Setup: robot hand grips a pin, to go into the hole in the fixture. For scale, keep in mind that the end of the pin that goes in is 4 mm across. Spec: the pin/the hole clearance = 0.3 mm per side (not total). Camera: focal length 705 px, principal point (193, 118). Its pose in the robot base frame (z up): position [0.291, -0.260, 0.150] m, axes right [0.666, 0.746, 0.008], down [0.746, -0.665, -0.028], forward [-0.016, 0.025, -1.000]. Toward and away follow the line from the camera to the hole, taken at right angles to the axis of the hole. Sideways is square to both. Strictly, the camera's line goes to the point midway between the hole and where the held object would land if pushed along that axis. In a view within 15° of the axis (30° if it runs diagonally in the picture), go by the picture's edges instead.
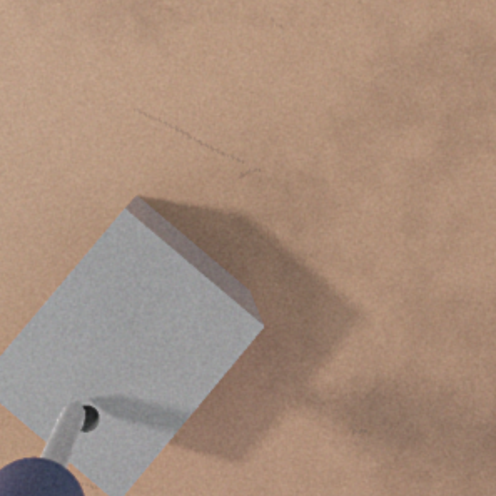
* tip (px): (78, 401)
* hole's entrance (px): (86, 418)
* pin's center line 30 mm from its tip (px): (41, 491)
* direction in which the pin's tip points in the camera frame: [-0.01, 0.03, 1.00]
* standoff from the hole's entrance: 2.2 mm
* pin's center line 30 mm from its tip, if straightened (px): (41, 491)
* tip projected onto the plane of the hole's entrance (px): (80, 396)
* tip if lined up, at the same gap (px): (84, 423)

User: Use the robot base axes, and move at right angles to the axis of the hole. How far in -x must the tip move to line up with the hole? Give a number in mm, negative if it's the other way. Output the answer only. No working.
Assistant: -3.3

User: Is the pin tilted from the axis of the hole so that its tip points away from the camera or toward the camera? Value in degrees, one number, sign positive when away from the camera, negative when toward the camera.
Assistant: 0

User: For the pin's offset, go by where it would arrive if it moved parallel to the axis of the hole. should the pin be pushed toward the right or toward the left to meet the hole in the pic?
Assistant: toward the right

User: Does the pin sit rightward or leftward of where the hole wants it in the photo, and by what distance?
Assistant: Leftward, 2.2 mm

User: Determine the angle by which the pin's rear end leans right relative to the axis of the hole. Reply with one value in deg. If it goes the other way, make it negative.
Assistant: 0

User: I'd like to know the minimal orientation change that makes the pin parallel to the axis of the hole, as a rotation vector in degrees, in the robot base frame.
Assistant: [0, 0, 0]

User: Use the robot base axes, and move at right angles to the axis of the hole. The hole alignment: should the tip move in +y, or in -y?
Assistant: -y

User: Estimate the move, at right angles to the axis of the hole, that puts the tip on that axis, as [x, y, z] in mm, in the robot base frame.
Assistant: [3.3, -1.8, 0.0]

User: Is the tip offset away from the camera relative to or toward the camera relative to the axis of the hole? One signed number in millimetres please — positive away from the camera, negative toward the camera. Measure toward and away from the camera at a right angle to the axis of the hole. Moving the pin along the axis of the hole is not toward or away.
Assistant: -3.1

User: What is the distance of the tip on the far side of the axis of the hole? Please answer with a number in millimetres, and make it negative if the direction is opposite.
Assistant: -3.1

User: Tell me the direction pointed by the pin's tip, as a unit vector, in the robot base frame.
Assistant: [0.00, 0.00, -1.00]
